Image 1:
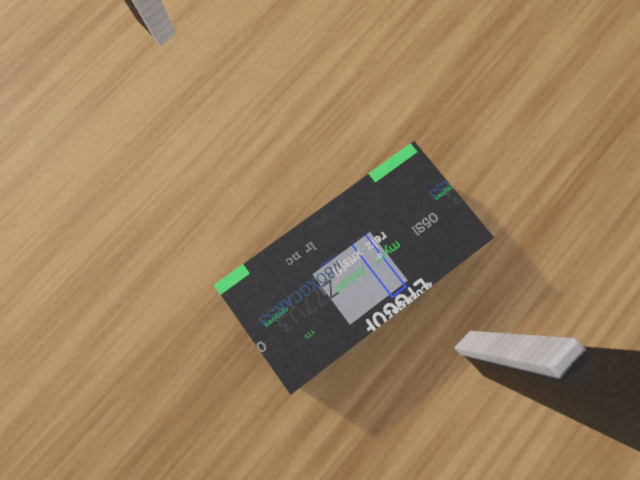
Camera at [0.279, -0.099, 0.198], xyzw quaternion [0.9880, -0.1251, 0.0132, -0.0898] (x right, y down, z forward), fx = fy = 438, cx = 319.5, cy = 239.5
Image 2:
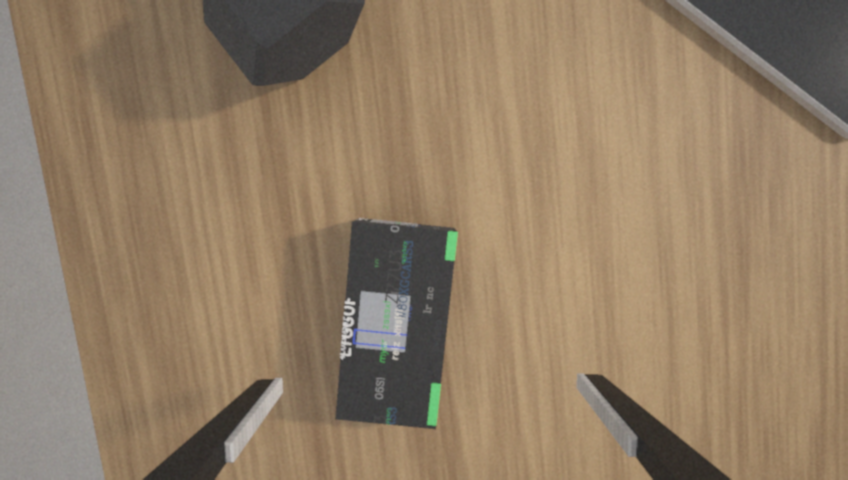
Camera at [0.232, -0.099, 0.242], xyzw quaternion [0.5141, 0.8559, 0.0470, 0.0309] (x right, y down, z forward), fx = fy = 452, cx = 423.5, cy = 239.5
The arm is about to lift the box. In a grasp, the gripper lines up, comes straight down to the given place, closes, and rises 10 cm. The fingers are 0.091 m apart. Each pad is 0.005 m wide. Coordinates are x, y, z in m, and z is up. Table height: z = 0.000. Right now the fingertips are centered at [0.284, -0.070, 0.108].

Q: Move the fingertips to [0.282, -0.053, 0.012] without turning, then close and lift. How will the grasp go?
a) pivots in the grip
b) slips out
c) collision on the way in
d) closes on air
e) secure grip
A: c

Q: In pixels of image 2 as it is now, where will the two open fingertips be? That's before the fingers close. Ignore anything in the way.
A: [371, 317] and [545, 315]

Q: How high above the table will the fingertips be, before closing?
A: 0.012 m
